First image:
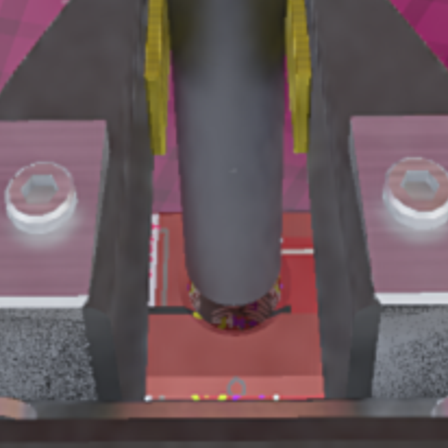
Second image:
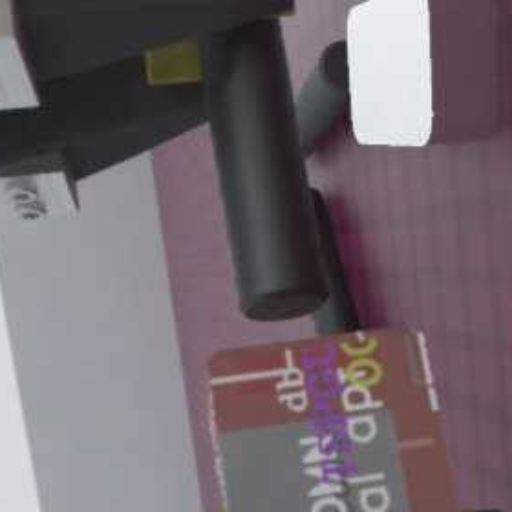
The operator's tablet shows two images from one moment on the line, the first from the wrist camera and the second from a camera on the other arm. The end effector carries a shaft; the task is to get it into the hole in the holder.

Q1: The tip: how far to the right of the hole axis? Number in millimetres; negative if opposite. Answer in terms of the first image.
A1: 0
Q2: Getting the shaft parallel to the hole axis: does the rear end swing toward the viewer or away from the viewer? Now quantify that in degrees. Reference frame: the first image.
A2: 0.0°
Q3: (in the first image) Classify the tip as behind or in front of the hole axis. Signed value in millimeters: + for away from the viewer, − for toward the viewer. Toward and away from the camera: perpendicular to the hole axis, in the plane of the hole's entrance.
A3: -3
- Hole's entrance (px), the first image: x=234, y=279
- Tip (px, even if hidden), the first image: x=233, y=261
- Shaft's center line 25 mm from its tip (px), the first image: x=230, y=158
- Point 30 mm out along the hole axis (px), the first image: x=231, y=162
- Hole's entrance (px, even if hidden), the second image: x=313, y=364
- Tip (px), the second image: x=284, y=308
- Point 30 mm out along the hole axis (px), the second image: x=283, y=190
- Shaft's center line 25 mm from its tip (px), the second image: x=261, y=166
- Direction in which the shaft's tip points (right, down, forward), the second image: [0.17, 0.97, -0.18]
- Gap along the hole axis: 10 mm
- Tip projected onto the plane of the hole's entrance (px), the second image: x=294, y=366
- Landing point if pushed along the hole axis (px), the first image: x=234, y=297
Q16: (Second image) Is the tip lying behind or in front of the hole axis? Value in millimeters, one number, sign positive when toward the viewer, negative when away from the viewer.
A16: 0
